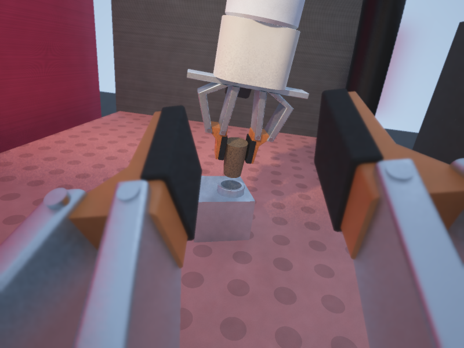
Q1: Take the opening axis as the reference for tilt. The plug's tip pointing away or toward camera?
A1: away

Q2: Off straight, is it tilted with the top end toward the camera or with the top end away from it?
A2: Top toward
